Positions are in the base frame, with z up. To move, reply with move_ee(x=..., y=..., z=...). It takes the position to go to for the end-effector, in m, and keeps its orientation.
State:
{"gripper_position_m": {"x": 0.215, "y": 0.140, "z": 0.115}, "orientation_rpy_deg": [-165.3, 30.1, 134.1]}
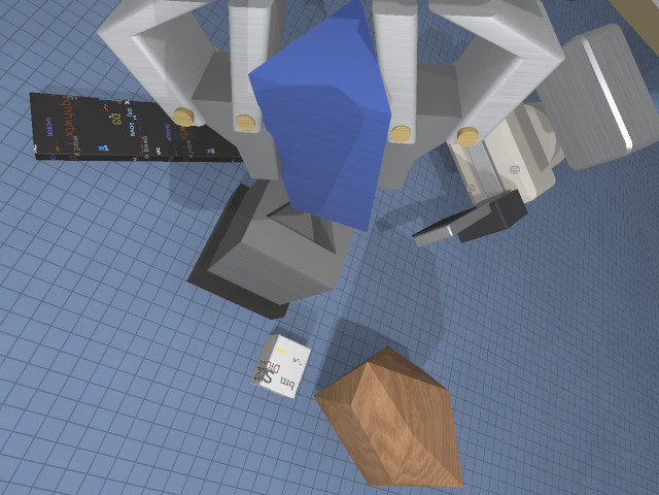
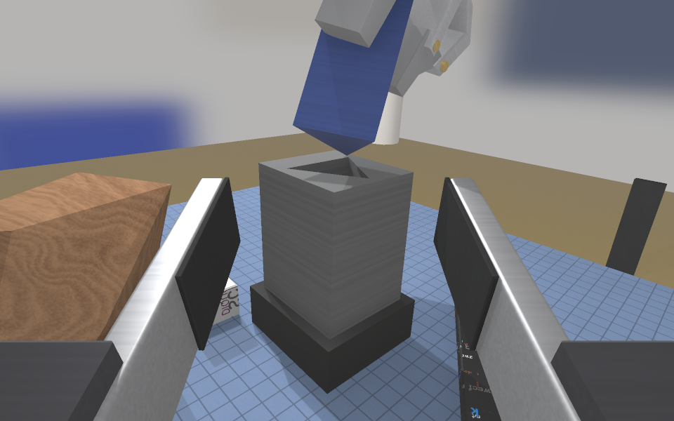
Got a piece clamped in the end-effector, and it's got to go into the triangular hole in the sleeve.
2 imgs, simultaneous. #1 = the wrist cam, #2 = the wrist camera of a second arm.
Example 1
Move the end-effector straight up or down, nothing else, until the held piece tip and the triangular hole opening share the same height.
move_ee(x=0.215, y=0.140, z=0.104)
